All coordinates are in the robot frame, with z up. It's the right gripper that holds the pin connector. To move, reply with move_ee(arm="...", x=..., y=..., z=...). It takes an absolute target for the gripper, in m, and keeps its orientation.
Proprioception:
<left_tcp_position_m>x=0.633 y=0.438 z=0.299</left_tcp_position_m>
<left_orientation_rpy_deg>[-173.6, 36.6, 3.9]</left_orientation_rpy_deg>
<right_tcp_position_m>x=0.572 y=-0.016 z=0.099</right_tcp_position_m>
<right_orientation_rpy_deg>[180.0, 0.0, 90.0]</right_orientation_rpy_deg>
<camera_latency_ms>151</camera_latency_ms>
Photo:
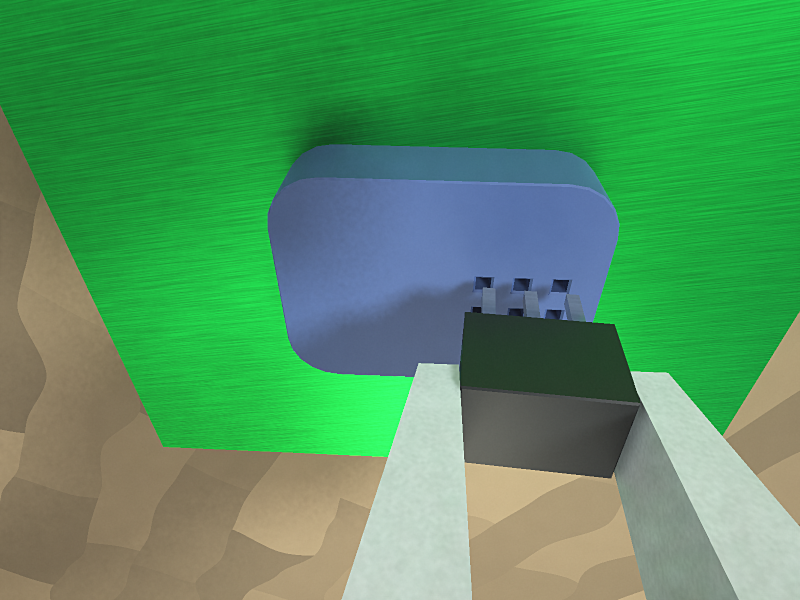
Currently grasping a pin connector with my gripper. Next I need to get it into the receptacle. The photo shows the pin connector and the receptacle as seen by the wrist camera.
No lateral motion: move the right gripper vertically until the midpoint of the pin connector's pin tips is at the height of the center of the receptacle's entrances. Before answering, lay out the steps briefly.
Now at x=0.572 y=-0.016 z=0.099
Move by x=0.000 y=0.000 z=-0.007
x: 0.572 + 0.000 = 0.572
y: -0.016 + 0.000 = -0.016
z: 0.099 - 0.007 = 0.092
Final answer: move_ee(arm="right", x=0.572, y=-0.016, z=0.092)
